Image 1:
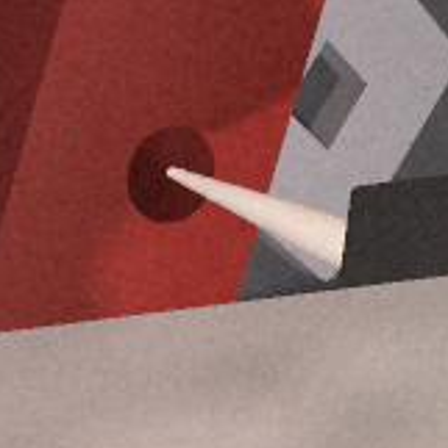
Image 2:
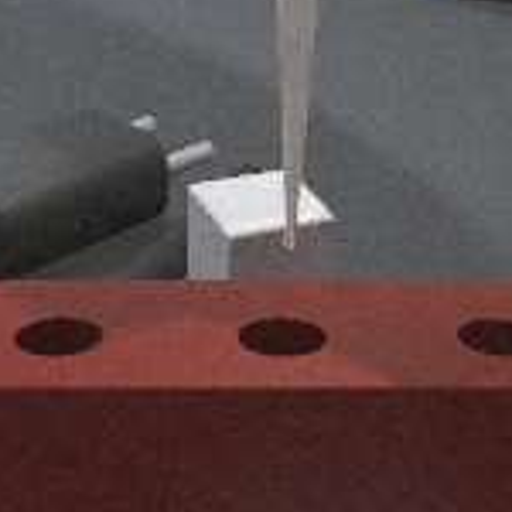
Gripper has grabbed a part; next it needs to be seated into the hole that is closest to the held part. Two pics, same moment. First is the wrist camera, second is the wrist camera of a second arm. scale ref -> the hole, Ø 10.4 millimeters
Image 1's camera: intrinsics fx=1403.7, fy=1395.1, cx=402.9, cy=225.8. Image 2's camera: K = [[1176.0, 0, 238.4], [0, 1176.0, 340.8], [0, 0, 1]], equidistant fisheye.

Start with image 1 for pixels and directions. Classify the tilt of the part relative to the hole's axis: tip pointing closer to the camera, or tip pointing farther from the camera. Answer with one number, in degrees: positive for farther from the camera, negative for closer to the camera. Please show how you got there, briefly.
Tip at (171, 172)
20 mm back along its center line: (292, 222)
If it were straight, that would be at (292, 221)
The difference has a component of 0.6 px farther from the camera
At about 9.21 px/mm, that's 0.6 / 9.21 = 0.1 mm
Its back end leans asin(0.1 / 20) = 0° that way
So: 0
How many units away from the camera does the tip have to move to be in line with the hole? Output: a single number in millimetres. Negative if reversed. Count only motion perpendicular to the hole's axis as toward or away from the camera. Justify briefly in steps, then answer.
Image 1: tip at (171, 172), hole at (172, 174)
Image 2: tip at (290, 247), hole at (282, 336)
Let g be the gap along the axis, d the offset away from image 1's camera, and s the offset downward in image 1
s ≈ -0.2 mm
In image 1 it looks -0.1 mm out along the axis: 0.55 g + 0.84 d = -0.1
In image 2 it looks 10.4 mm out along the axis: 0.9 g - 0.43 d + 0.03 s = 10.4
Solving: g = 8.8 mm, d = -5.9 mm
So: 5.9
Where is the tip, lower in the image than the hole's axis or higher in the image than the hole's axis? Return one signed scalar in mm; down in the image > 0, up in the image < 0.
-0.2
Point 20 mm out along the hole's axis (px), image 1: (283, 220)
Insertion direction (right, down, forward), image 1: [-0.63, -0.24, 0.73]
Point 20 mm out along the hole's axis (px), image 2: (287, 169)
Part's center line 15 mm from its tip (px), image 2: (293, 122)
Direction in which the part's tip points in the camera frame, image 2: [-0.01, 0.90, 0.43]
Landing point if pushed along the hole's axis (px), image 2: (288, 315)
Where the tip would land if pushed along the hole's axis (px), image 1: (126, 153)
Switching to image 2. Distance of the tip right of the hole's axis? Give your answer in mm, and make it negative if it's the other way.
0.6
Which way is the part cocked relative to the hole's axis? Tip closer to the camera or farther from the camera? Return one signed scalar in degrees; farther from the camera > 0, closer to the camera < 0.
0
